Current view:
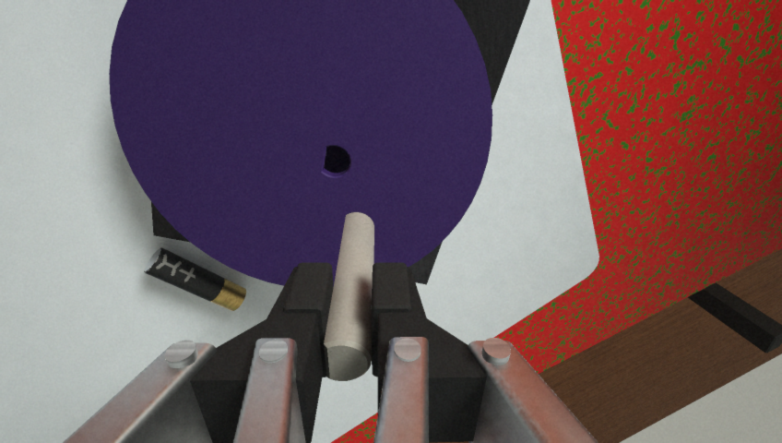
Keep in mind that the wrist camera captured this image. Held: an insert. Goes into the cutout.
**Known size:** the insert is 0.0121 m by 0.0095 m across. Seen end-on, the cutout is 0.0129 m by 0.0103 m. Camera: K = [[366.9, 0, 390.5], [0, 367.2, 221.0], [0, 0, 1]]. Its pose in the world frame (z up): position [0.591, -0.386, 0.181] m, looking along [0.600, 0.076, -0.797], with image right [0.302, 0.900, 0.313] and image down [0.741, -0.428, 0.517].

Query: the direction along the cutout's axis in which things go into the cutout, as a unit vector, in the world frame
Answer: [0.16, 0.25, -0.96]
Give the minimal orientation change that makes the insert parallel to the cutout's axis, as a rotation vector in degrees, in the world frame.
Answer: [0, 0, 0]
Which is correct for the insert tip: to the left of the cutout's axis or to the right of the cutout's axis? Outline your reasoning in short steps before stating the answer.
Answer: Tip at x=356, y=227, cutout at x=333, y=161
Gap along the axis ≈ 31.4 mm
Pushed straight in, it lands at x=360, y=189
Its miss has a component of 32.0 px right
Scale that way ≈ 2.48 px/mm
Offset = 32.0 / 2.48 = 12.9 mm
Answer: right
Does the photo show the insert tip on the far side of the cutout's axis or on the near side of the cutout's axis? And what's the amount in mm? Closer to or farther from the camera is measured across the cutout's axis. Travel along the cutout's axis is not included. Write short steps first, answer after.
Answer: Tip at x=356, y=227, cutout at x=333, y=161
Gap along the axis ≈ 31.4 mm
Pushed straight in, it lands at x=360, y=189
Its miss has a component of 21.5 px to the far side
Scale that way ≈ 2.29 px/mm
Offset = 21.5 / 2.29 = 9.4 mm
Answer: far side, 9.4 mm
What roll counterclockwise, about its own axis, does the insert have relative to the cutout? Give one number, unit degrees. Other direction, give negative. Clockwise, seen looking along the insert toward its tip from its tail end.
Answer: 13
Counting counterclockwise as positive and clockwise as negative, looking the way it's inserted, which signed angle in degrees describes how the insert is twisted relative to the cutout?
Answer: 13°
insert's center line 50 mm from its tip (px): x=344, y=339
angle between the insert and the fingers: 0°
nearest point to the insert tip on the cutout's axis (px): x=323, y=194
